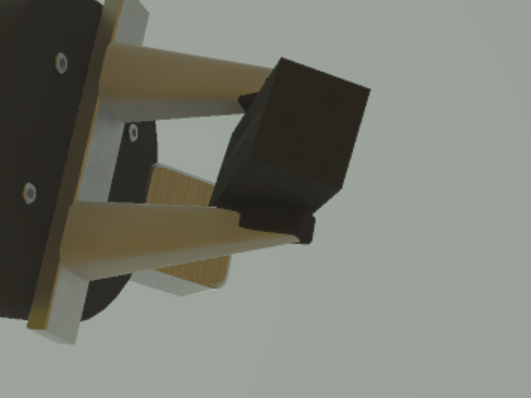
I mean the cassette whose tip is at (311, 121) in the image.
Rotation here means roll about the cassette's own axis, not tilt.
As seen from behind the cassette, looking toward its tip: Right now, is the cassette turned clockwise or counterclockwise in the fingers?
Counterclockwise

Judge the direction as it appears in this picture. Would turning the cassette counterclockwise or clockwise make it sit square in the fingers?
Counterclockwise
